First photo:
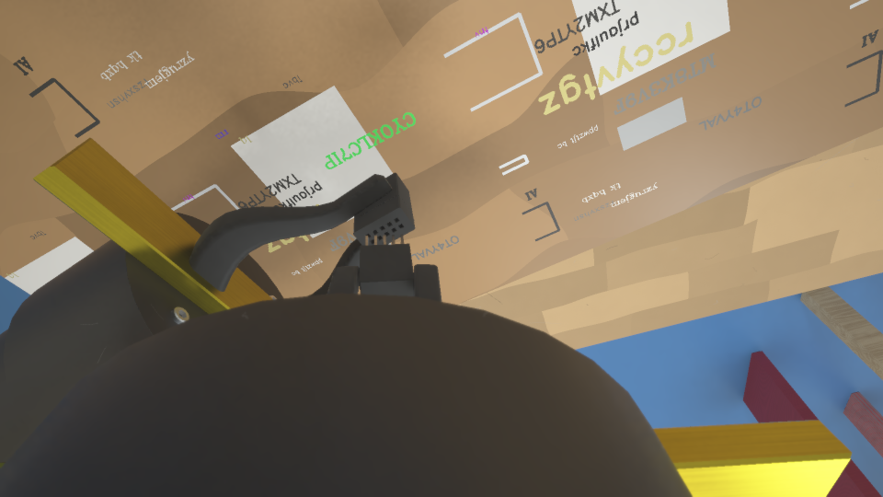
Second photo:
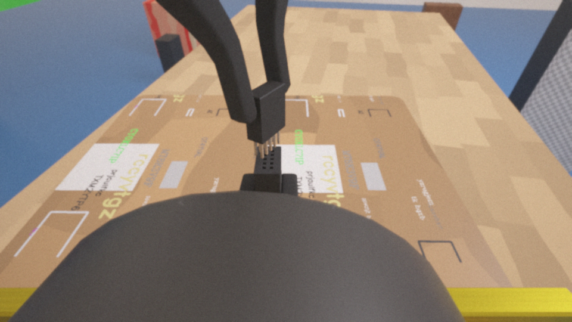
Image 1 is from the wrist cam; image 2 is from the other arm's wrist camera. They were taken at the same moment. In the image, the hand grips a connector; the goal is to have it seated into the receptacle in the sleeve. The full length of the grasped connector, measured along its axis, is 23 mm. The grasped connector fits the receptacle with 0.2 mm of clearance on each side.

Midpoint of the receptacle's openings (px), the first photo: [384, 231]
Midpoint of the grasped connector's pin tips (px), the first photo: [384, 239]
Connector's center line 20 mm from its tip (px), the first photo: [387, 283]
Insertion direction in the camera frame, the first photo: [-0.14, -0.56, 0.82]
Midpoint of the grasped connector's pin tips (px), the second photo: [267, 149]
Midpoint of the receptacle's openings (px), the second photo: [268, 158]
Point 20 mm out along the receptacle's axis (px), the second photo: [265, 108]
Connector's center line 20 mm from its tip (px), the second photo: [265, 96]
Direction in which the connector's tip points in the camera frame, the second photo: [0.00, 0.81, 0.58]
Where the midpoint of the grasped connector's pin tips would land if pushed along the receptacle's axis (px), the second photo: [268, 159]
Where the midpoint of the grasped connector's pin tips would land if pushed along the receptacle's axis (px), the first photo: [383, 231]
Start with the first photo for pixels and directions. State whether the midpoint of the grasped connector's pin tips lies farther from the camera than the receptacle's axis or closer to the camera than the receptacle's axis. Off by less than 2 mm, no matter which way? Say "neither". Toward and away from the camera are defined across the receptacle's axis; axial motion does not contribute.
neither
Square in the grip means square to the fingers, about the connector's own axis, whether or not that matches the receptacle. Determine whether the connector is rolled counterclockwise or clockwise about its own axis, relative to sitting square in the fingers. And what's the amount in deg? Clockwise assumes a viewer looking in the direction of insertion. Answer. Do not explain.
Clockwise, 2°
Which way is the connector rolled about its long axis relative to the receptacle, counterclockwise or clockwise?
Clockwise
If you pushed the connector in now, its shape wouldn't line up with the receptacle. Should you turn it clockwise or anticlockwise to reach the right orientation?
Turn it anticlockwise.
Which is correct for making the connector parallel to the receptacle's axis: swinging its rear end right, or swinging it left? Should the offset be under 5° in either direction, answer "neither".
neither
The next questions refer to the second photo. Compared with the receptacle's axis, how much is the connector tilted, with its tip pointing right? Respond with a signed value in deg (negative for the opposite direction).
0
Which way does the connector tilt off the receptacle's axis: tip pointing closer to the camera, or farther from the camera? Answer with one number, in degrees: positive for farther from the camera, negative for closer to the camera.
0
